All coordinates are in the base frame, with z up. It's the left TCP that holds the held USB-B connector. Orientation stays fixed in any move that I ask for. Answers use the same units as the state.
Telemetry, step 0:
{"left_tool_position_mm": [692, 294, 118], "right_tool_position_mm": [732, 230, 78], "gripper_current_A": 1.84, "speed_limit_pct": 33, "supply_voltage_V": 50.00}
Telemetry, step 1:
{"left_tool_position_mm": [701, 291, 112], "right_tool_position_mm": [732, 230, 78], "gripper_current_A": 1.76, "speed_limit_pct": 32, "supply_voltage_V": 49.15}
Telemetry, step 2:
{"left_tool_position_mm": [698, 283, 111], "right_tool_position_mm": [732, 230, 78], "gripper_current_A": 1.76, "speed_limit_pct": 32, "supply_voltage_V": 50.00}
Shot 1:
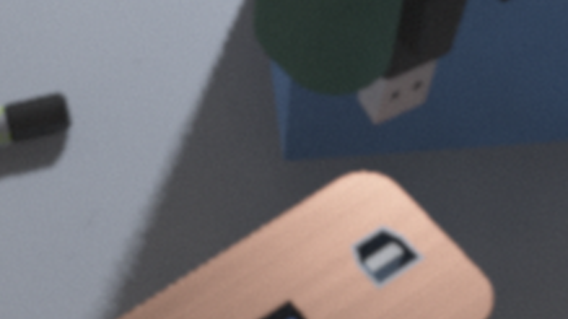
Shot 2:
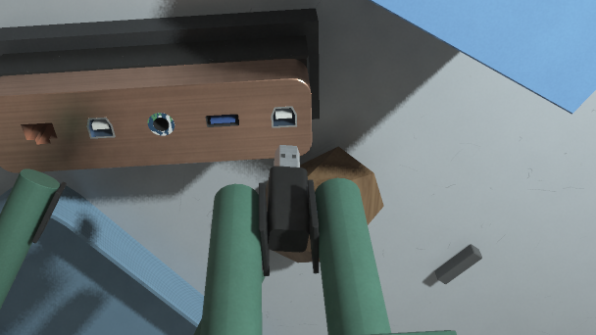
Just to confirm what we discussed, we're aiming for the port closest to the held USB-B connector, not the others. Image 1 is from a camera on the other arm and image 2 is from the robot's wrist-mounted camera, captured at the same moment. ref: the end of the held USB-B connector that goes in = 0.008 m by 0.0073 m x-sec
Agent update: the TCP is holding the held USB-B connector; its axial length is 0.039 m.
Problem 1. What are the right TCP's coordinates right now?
[732, 230, 78]
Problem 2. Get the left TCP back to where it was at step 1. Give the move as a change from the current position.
[3, 8, 1]
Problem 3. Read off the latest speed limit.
32%
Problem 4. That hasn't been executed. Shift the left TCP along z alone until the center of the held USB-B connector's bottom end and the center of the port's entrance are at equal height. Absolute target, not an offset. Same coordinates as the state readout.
[698, 283, 78]
